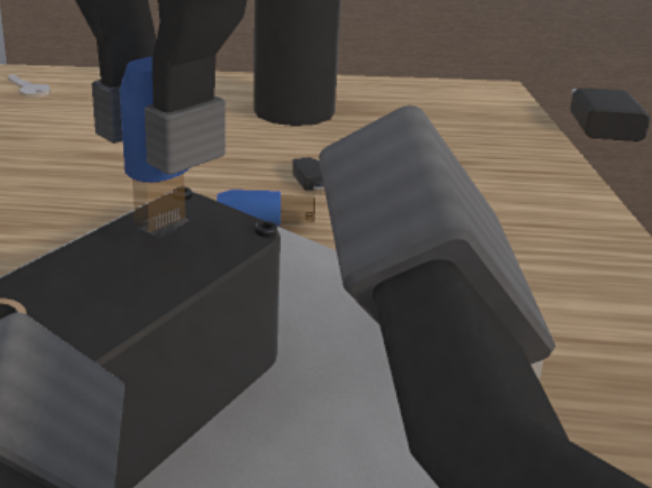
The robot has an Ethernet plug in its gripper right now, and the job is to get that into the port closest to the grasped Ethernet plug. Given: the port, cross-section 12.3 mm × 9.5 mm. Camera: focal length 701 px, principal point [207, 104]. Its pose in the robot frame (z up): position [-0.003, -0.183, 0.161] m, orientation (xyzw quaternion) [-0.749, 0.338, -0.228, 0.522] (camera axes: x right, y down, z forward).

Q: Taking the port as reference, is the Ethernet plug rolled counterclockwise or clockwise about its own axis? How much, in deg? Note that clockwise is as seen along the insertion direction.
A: Clockwise, 9°
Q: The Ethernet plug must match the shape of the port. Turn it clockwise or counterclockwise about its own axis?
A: Counterclockwise
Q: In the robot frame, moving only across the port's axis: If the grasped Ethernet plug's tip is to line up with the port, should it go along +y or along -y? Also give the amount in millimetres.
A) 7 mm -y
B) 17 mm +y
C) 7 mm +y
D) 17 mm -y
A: C
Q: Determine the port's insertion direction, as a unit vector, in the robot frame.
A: [0.00, 0.00, -1.00]
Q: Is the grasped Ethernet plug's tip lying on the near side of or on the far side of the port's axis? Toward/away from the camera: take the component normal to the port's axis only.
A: Near side
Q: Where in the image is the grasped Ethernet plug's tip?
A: [160, 220]
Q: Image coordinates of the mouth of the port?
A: [165, 224]
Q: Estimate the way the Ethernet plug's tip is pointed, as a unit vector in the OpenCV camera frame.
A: [0.01, 0.94, 0.35]
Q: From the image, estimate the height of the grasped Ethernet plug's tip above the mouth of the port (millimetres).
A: 7 mm
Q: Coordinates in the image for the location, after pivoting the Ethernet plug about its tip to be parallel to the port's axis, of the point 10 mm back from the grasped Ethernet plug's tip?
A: [158, 186]
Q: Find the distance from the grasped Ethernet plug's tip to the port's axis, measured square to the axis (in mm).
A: 11 mm
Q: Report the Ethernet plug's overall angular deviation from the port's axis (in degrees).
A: 0°
